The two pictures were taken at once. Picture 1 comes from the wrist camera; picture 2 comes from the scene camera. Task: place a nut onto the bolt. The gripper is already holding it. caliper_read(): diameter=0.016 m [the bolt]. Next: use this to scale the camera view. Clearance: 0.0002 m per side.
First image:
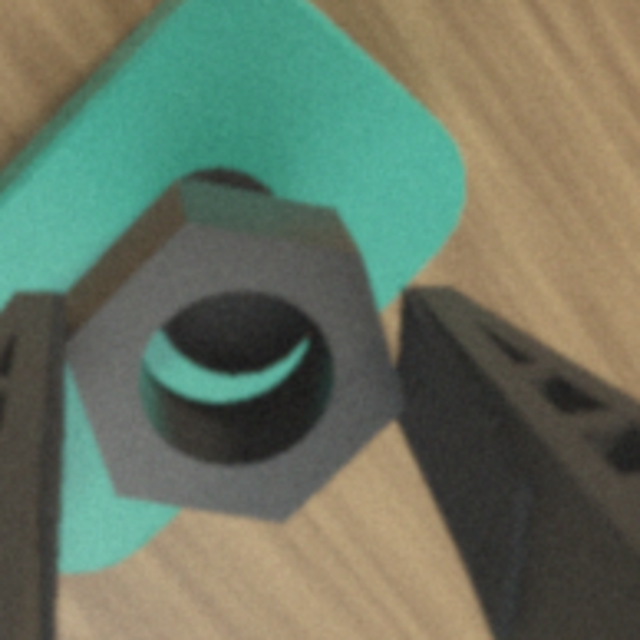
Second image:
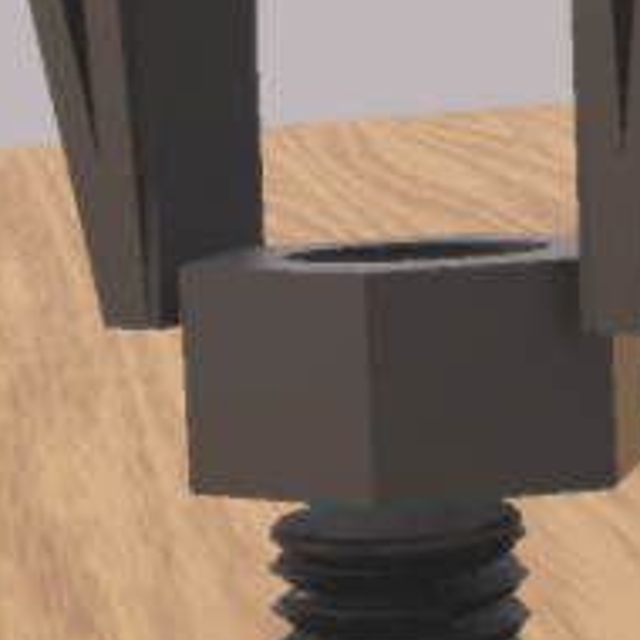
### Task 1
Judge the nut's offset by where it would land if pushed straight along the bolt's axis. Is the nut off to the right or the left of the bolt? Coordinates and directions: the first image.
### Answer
It's off to the left.

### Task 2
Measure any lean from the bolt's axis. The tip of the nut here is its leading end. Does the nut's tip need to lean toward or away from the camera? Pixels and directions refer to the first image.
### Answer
It needs to lean away from the camera.

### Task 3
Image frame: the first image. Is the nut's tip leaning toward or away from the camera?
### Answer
It's leaning toward the camera.
